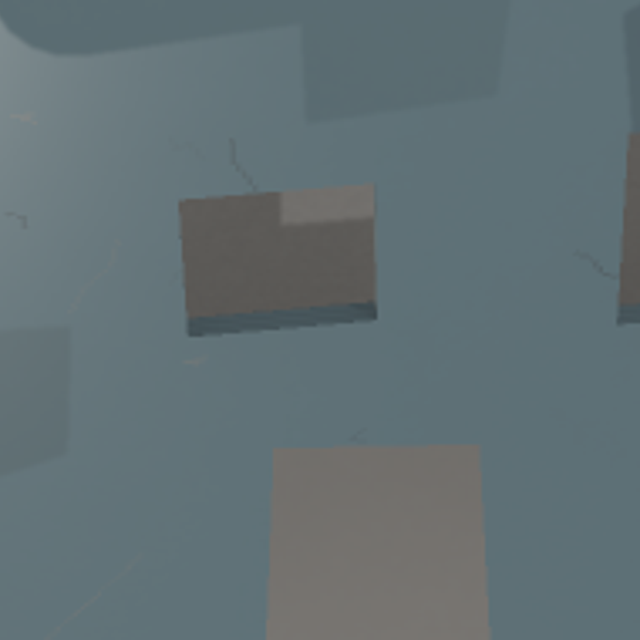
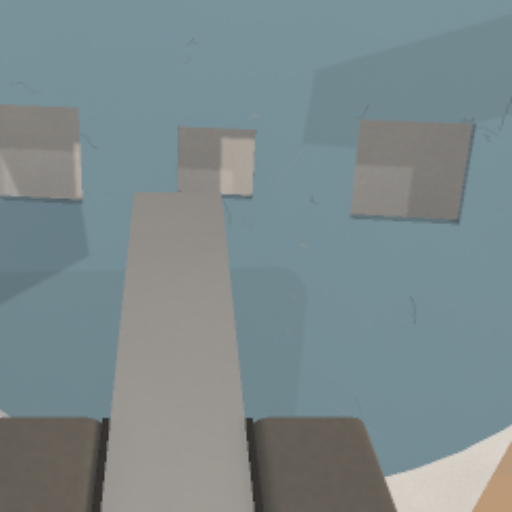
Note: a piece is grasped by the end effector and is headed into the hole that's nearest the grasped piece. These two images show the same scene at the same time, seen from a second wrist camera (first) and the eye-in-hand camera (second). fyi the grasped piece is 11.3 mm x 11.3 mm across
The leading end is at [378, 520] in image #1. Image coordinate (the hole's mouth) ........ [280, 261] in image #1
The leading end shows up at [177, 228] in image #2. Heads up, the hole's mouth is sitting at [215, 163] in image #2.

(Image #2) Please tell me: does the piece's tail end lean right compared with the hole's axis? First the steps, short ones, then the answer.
Leading end at [177, 228]
30 mm back along its center line: [177, 410]
If it were straight, that would be at [145, 388]
The difference has a component of 34.8 px right
At about 10.63 px/mm, that's 34.8 / 10.63 = 3.3 mm
Its tail end leans asin(3.3 / 30) = 6° that way, so its leading end points left
=> Yes
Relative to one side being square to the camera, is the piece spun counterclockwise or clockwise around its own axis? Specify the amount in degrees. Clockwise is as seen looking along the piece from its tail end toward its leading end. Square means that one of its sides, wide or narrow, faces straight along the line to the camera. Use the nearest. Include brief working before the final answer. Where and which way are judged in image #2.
Across its leading end, its midline runs from [135, 228] to [220, 228]
Square to the camera, that would run from [135, 228] to [220, 228]
So it's rolled about 0°
=> 0 degrees
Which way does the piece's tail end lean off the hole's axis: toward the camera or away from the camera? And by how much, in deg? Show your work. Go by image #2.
If it were straight, the piece would be seen about 30° from end-on
It's seen about 35° from end-on
Its tail end leans 35 - 30 = 5° away from the camera, so its leading end points toward the camera
=> Away, 5 degrees
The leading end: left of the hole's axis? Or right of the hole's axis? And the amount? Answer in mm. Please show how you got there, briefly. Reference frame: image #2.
Leading end at [177, 228], hole at [215, 163]
Gap along the axis ≈ 20.2 mm
Pushed straight in, it lands at [190, 164]
Its miss has a component of 24.6 px left
Scale that way ≈ 6.33 px/mm
Offset = 24.6 / 6.33 = 3.9 mm
=> Left, 3.9 mm
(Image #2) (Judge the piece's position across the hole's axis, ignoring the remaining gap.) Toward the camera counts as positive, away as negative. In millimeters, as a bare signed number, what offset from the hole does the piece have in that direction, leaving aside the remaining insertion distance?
-0.9
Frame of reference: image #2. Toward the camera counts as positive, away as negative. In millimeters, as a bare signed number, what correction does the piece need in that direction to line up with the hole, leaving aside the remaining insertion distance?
0.9
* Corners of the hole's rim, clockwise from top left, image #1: [178, 200], [376, 183], [377, 320], [187, 337]
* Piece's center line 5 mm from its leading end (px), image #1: [378, 592]
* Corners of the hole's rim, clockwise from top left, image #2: [177, 126], [255, 129], [252, 199], [176, 196]
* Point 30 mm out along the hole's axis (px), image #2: [202, 268]
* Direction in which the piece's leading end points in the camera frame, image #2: [0.00, -0.44, 0.90]
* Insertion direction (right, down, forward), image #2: [0.10, -0.36, 0.93]
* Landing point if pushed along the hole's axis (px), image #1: [343, 251]
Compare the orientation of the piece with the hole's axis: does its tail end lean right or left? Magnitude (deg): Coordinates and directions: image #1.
Left, 5 degrees
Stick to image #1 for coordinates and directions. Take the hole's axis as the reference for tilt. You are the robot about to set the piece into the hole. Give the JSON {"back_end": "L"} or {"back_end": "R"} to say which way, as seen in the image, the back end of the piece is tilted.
{"back_end": "L"}
